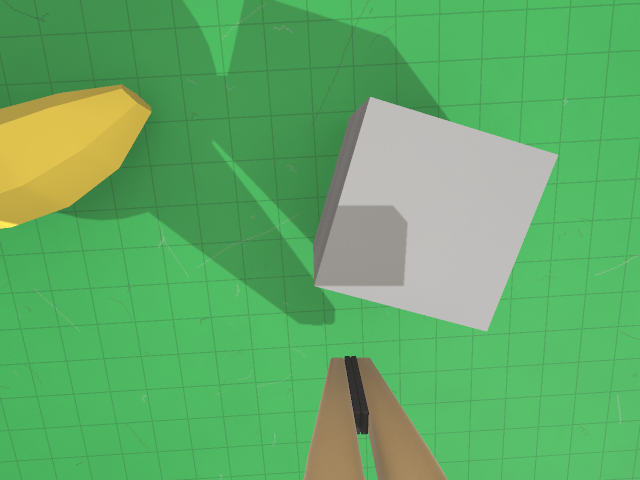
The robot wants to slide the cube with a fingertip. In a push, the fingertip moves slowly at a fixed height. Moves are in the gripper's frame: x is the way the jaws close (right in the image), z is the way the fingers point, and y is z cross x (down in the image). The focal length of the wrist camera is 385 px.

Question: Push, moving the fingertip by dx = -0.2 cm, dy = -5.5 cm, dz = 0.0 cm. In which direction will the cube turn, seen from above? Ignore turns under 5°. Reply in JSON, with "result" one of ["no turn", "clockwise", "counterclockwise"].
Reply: {"result": "clockwise"}

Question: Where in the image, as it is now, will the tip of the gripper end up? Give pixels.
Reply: (348, 213)
